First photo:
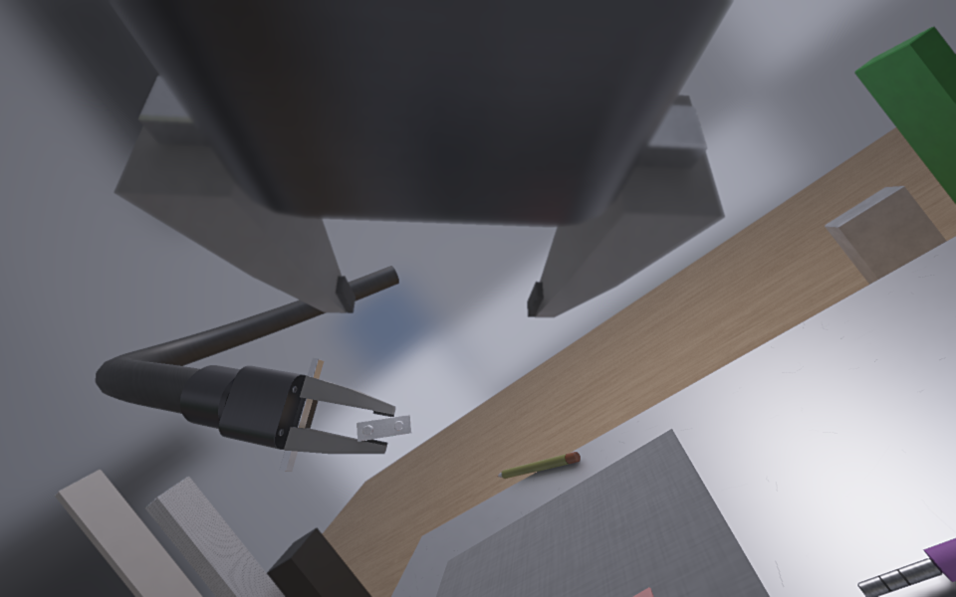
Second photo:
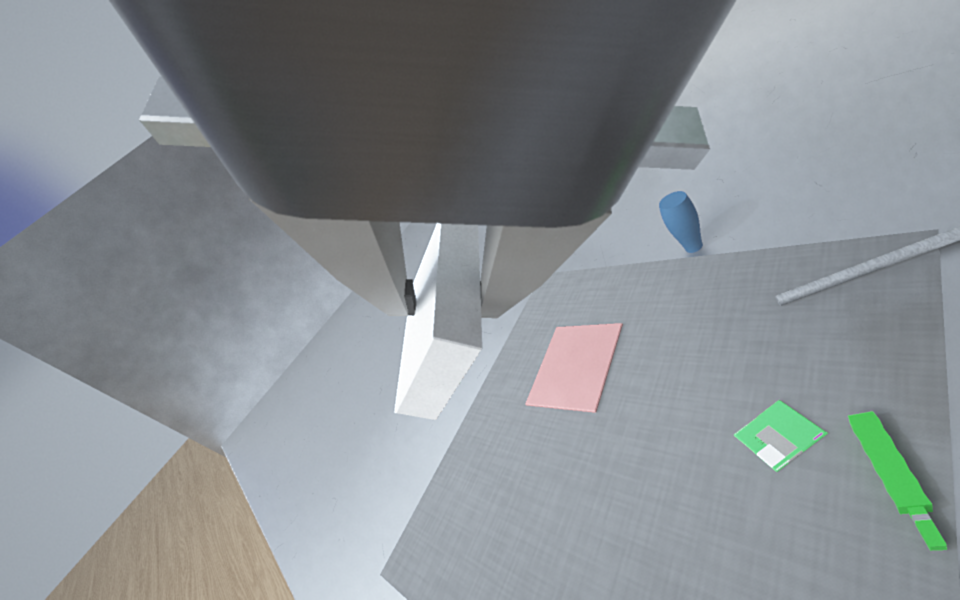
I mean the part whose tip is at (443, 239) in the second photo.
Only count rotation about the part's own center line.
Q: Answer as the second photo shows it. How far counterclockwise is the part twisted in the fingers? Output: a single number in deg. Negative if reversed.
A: -18
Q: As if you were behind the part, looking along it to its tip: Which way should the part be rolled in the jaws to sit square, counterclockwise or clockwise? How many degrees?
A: 18 deg counterclockwise
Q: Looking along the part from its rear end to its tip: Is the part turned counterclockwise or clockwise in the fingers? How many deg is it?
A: 18 deg clockwise
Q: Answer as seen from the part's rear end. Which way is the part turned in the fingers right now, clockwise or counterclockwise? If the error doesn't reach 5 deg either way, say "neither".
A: clockwise
